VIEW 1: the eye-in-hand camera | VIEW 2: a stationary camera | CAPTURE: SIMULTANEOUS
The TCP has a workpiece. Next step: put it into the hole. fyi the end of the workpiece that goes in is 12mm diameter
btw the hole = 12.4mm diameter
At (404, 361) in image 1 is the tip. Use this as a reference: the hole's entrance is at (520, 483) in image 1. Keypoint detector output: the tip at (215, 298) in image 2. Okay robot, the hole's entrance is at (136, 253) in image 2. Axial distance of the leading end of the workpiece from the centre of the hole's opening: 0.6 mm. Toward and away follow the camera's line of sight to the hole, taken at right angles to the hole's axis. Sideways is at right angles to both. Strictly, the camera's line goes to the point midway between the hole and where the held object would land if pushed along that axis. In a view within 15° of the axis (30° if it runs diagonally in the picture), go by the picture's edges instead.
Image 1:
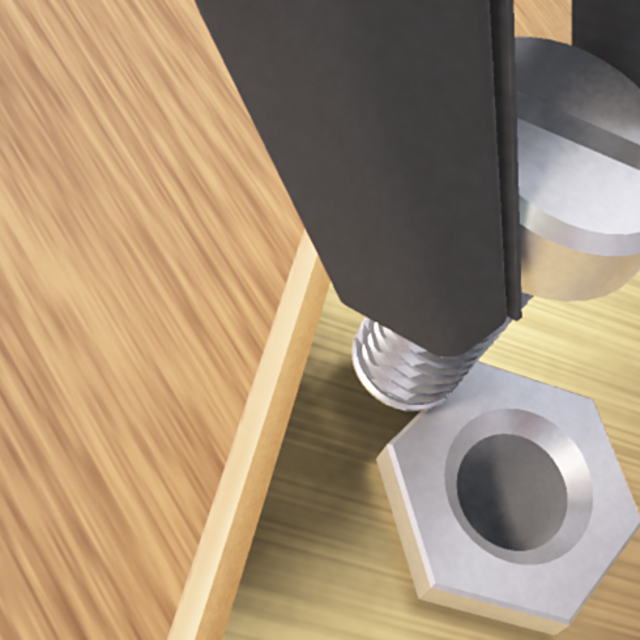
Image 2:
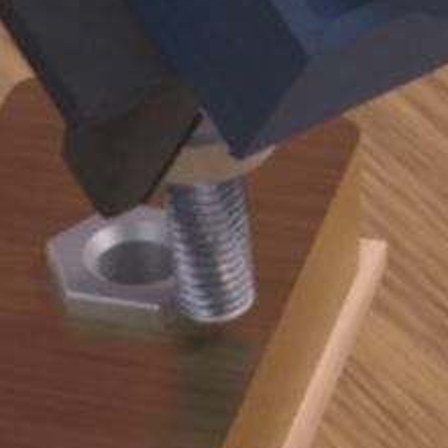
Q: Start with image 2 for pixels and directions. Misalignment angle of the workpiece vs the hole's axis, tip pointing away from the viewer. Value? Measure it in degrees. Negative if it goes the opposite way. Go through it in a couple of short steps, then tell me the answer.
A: If it were straight, the workpiece would be seen about 53° from end-on
It's seen about 50° from end-on
Its tail end leans 53 - 50 = 3° toward the viewer, so its tip points away from the viewer
Final answer: 3
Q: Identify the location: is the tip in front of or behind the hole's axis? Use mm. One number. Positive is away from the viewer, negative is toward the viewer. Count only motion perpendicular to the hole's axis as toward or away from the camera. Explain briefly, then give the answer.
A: Image 2: tip at (215, 298), hole at (136, 253)
Image 1: tip at (404, 361), hole at (520, 483)
Let g be the gap along the axis, d the offset away from image 2's camera, and s the offset to the right in image 2
s ≈ 11.5 mm
In image 2 it looks -7.1 mm out along the axis: 0.81 g + 0.59 d - 0.01 s = -7.1
In image 1 it looks -0.8 mm out along the axis: 0.52 g - 0.52 d - 0.68 s = -0.8
Solving: g = 0.7 mm, d = -12.8 mm
Final answer: -12.8
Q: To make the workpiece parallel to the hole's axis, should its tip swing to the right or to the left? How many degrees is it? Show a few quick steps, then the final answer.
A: Tip at (215, 298)
30 mm back along its center line: (199, 139)
If it were straight, that would be at (212, 131)
The difference has a component of 12.6 px to the left
At about 6.97 px/mm, that's 12.6 / 6.97 = 1.8 mm
Its tail end leans asin(1.8 / 30) = 3° that way, so its tip points to the right
Final answer: 3 degrees left
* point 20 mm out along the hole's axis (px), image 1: (607, 401)
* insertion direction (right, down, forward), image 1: [-0.42, 0.57, 0.71]
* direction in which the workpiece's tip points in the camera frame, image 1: [-0.46, 0.60, 0.65]
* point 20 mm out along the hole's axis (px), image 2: (133, 144)
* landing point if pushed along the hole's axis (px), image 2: (215, 301)
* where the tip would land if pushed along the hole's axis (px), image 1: (402, 364)
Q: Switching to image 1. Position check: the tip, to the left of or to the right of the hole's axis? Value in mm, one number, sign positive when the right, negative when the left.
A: -17.2
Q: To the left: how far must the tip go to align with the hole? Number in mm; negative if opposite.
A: -17.2
